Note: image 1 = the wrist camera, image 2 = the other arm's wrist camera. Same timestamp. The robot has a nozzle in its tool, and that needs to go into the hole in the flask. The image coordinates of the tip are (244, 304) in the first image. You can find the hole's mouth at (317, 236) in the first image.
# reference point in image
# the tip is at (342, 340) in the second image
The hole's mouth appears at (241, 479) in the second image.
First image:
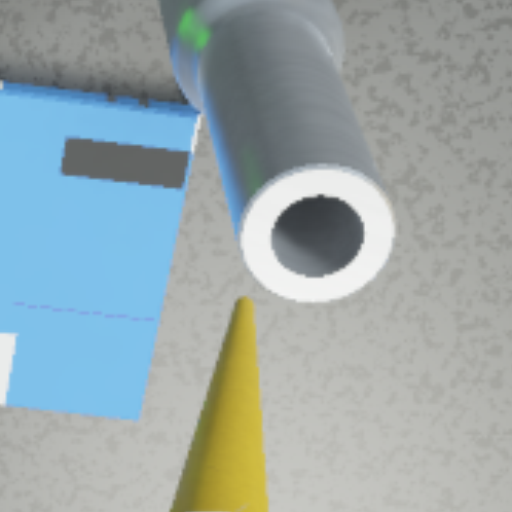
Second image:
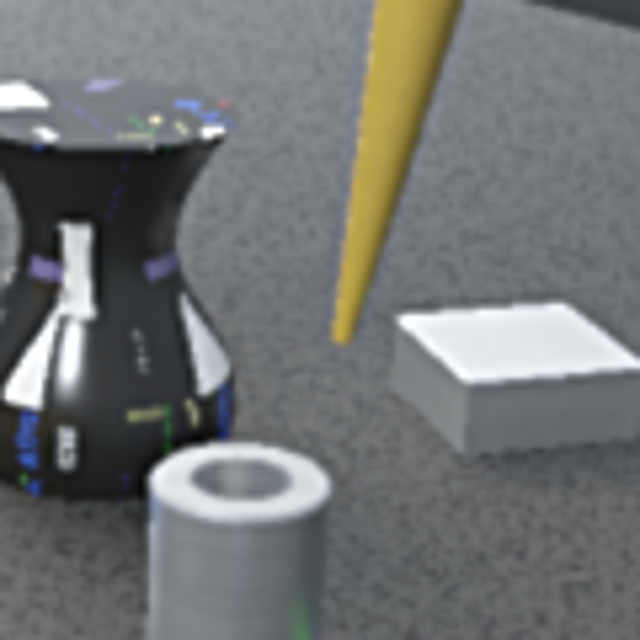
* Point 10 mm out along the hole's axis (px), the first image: (334, 288)
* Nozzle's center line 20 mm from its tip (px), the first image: (230, 427)
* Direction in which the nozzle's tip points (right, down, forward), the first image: [0.18, -0.42, 0.89]
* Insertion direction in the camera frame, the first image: [0.01, -0.42, 0.91]
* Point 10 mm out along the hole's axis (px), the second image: (246, 369)
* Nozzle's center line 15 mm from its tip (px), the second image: (381, 169)
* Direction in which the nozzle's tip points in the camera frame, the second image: [-0.17, 0.91, 0.37]
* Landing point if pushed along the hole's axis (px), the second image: (334, 469)
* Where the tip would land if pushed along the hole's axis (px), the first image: (229, 242)
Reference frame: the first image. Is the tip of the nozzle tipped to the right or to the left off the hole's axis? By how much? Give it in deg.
9.9° right
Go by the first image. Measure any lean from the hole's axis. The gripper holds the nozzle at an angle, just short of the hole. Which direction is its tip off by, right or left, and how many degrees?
Right, 9.9 degrees
